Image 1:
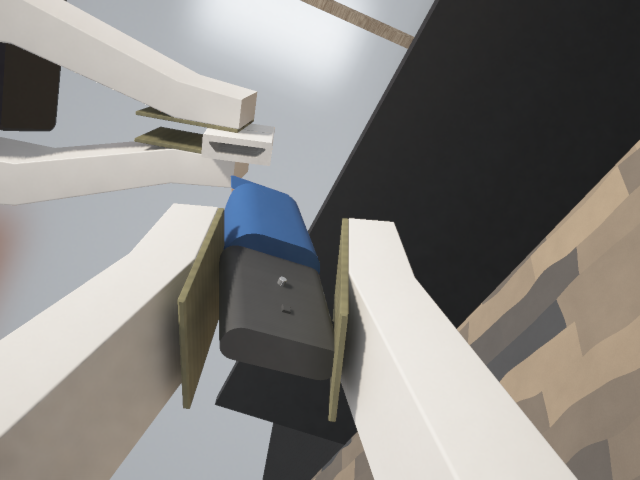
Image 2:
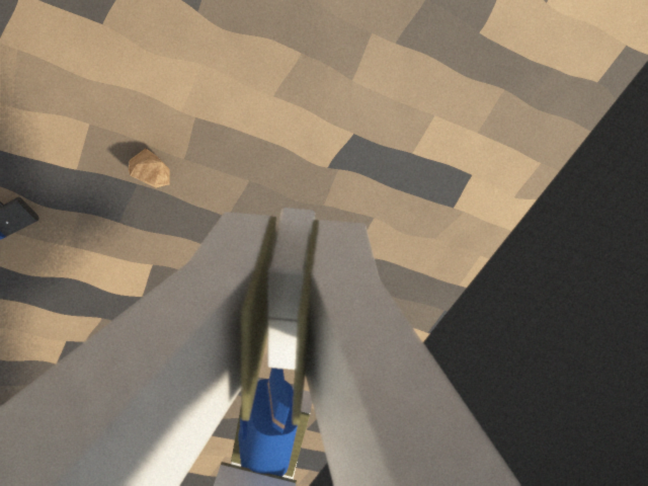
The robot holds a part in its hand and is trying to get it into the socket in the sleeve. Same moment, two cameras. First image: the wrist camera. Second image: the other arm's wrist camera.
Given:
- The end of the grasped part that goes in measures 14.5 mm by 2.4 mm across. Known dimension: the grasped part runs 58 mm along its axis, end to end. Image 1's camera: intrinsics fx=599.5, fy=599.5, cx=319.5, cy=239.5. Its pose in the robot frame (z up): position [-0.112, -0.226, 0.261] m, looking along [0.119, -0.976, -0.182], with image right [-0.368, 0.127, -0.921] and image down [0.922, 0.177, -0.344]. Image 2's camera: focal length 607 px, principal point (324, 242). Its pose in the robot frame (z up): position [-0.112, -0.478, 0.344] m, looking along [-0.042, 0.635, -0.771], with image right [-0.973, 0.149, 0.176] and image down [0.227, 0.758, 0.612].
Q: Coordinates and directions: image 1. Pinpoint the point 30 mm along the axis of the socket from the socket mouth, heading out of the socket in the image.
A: (225, 180)
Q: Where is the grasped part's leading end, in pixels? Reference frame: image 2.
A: (280, 381)
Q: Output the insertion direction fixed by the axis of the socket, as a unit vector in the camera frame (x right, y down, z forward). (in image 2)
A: [0.05, -0.79, -0.61]
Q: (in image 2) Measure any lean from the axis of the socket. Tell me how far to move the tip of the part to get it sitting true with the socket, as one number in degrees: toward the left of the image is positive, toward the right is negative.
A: 7°
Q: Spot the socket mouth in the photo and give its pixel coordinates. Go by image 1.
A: (236, 150)
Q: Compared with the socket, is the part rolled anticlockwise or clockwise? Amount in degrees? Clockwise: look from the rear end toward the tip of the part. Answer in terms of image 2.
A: clockwise, 15 deg
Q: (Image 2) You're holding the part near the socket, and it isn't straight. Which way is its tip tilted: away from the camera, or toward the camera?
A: toward
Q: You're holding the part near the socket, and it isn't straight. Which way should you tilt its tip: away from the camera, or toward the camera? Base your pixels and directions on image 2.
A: away
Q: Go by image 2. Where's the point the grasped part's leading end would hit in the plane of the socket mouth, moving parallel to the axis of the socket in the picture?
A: (281, 306)
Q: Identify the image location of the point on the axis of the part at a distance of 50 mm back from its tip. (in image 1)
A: (277, 321)
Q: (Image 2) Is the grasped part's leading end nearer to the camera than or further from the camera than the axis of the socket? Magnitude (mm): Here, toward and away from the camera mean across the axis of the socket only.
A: further, 7.6 mm
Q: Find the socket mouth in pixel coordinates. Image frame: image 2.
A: (290, 332)
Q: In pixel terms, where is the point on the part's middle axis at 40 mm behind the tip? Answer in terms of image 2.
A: (261, 457)
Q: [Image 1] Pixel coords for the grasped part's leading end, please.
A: (258, 189)
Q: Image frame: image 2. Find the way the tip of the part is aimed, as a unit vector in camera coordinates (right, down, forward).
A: [0.18, -0.69, -0.70]
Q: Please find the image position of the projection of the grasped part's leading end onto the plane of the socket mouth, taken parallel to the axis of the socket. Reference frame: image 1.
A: (263, 163)
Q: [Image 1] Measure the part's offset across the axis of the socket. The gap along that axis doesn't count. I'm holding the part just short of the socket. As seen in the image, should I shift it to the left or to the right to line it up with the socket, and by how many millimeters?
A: To the left, 6.8 mm
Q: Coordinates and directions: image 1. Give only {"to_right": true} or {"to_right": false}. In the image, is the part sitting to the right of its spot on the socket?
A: {"to_right": true}
